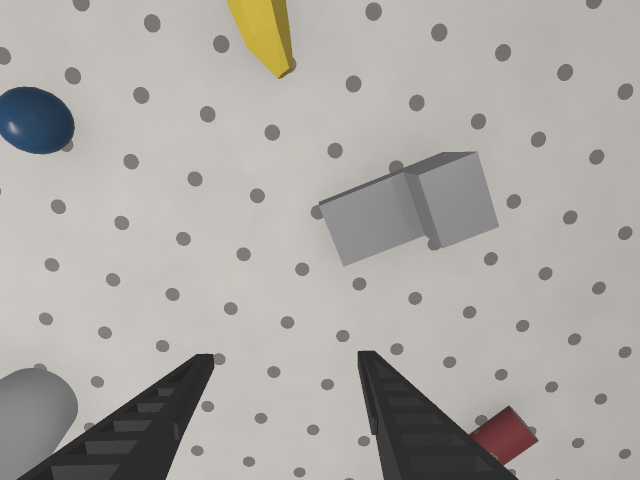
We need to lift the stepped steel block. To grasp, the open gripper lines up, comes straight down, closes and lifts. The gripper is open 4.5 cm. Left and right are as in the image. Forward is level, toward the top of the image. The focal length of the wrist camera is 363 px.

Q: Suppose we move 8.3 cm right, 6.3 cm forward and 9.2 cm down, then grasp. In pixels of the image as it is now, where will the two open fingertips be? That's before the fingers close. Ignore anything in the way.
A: [412, 152] and [498, 151]

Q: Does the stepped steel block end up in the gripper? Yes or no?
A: No
